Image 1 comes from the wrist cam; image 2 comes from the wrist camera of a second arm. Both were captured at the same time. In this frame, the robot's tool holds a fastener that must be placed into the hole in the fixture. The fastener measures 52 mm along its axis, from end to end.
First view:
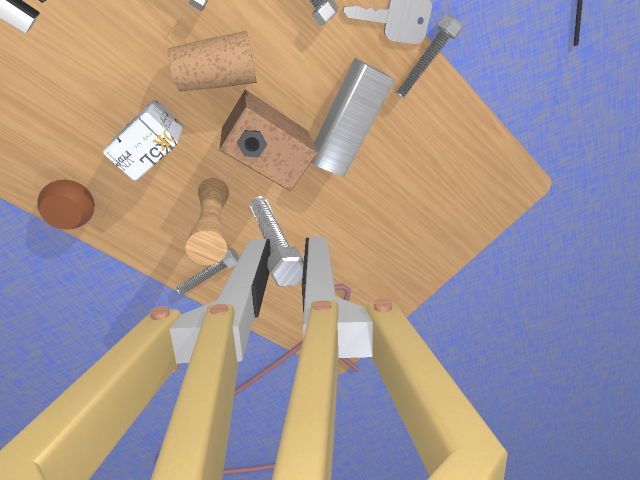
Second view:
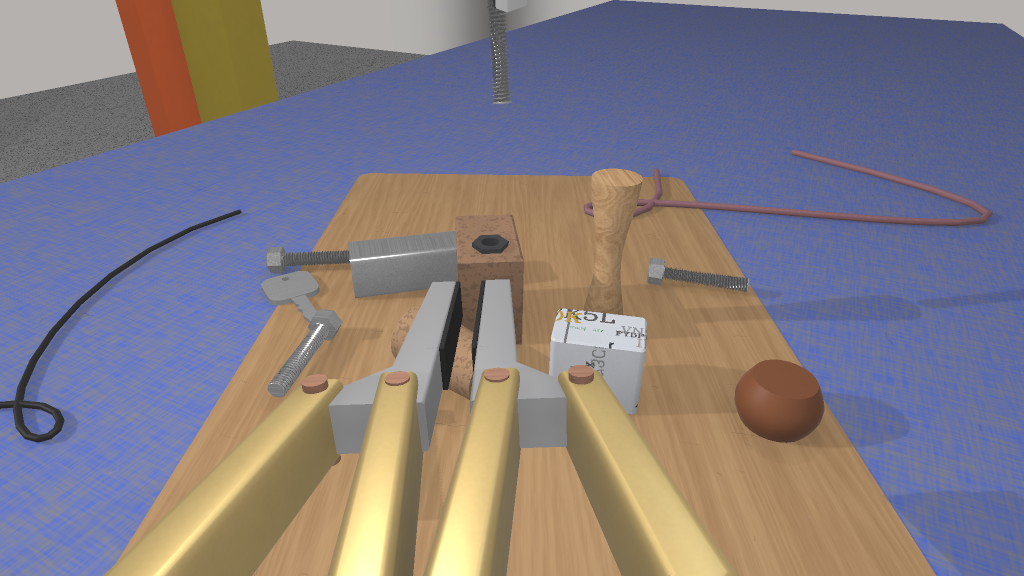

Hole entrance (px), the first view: (252, 144)
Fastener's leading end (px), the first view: (259, 203)
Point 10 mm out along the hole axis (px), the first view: (252, 150)
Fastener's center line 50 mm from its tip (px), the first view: (288, 270)
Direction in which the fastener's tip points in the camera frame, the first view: [-0.32, -0.54, 0.78]
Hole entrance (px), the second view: (490, 241)
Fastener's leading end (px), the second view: (502, 103)
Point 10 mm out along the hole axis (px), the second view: (490, 221)
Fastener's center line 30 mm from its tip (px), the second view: (497, 22)
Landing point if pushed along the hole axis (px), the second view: (501, 236)
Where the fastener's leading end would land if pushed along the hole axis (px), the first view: (255, 157)

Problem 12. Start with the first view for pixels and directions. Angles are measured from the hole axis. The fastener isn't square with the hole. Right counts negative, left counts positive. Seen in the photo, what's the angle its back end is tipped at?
-10°

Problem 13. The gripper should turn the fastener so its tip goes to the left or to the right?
So the tip goes to the right.

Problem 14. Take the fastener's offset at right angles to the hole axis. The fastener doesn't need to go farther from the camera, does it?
No, it doesn't.

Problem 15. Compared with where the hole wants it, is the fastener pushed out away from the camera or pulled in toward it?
Pushed out

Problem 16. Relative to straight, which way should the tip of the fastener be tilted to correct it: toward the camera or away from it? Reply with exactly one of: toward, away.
away

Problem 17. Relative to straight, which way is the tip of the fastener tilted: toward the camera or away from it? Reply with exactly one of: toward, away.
toward

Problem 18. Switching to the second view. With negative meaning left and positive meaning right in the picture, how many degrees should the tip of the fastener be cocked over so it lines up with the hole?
-4°

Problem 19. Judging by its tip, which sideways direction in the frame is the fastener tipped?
Right

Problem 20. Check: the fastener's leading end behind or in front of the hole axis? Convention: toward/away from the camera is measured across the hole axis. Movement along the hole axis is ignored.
Behind

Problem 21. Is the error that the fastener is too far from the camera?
Yes

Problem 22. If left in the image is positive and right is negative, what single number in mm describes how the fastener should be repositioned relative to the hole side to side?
+5.1 mm

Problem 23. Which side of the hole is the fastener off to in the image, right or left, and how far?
Right, 5.1 mm
